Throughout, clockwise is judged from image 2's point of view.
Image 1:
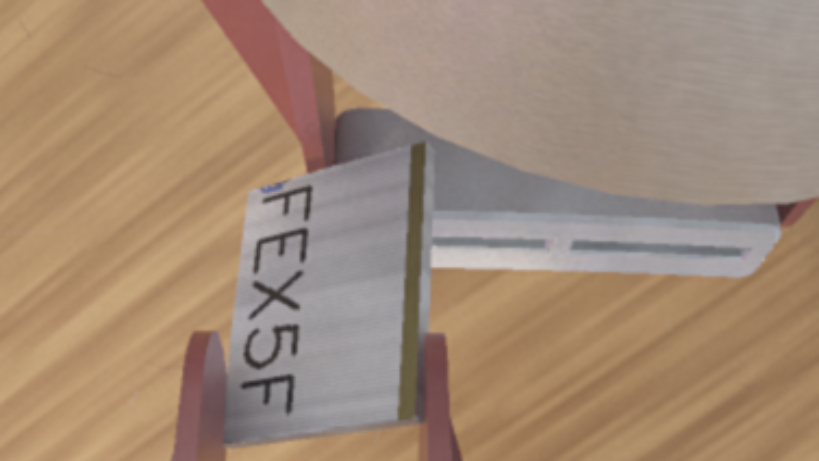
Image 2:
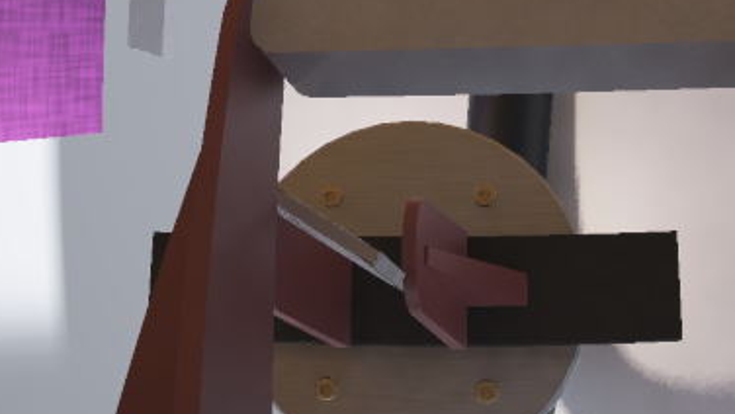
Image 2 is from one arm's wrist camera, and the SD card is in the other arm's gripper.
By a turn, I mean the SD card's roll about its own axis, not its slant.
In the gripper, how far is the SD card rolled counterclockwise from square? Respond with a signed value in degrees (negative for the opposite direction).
-30

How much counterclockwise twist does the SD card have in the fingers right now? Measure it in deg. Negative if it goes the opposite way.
-30

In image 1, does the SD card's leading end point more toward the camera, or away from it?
away
